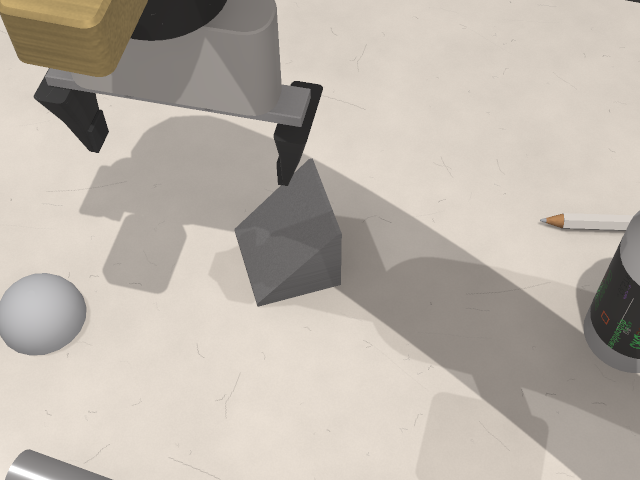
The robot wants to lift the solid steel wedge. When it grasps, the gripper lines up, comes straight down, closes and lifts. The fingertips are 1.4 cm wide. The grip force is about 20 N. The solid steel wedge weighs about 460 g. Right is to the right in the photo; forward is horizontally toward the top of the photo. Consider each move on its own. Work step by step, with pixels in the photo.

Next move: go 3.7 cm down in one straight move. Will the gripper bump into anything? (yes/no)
Path of the gripper's tip: [191, 158] to [201, 206]
Height above the table: 8.7 cm to 4.9 cm
Nothing is in the way.
Answer: no

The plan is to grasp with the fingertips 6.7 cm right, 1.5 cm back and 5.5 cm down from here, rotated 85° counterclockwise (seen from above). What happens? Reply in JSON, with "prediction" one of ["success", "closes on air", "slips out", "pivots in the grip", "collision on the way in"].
Open fingertips: [309, 321] and [360, 186]
Their height above the table: 3.2 cm
Way in: clear.
The fingers overlap it by 1.5 cm from their tips.
They meet a corner or a slope.
That's too steep for friction to hold.
Answer: {"prediction": "slips out"}
